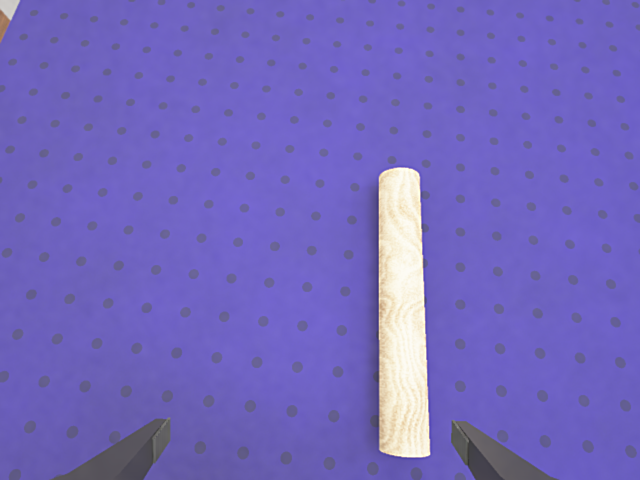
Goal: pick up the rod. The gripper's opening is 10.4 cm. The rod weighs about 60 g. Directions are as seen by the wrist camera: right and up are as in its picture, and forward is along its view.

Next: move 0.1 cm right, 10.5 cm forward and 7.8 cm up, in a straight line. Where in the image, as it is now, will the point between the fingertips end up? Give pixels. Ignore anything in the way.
[317, 227]

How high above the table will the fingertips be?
2.1 cm

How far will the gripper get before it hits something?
About 11.8 cm
